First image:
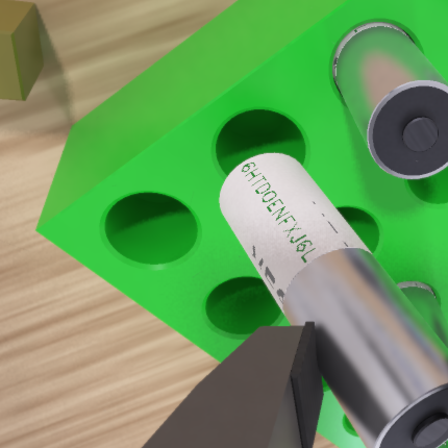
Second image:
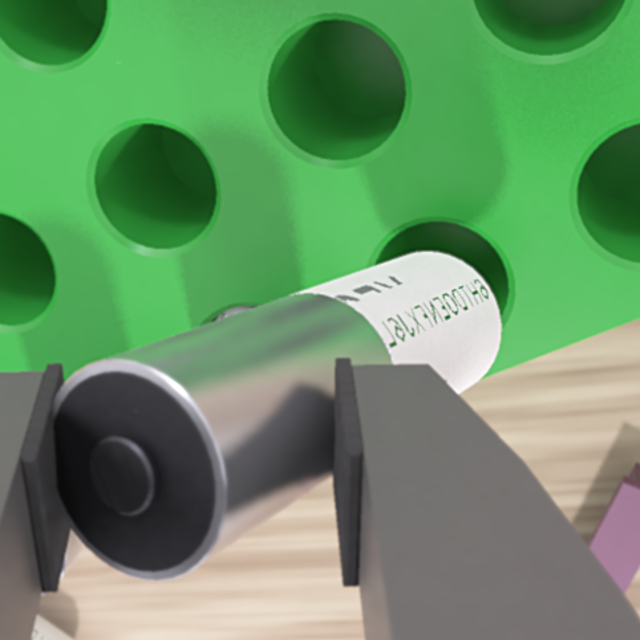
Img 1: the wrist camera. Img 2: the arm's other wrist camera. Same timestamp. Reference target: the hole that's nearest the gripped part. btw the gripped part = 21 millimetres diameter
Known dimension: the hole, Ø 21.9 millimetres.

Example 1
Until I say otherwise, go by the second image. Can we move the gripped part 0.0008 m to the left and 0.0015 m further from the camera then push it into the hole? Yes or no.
No. Tilt the gripped part's tail end 17.8 deg to the right and 4.5 deg further from the camera, pivoting on its tip. Then make that move, and guide it straight in.
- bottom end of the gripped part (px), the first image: (264, 192)
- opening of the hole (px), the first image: (262, 153)
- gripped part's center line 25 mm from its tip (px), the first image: (311, 259)
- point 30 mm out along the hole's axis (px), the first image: (274, 216)
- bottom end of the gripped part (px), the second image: (432, 323)
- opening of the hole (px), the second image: (438, 288)
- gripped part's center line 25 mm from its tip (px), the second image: (353, 361)
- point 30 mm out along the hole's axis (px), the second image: (410, 366)
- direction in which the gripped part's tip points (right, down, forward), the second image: [0.52, -0.17, 0.84]
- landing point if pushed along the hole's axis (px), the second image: (446, 281)
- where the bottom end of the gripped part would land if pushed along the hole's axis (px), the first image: (258, 158)

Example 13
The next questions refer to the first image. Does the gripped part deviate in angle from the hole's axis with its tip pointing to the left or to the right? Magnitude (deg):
16.1 deg left
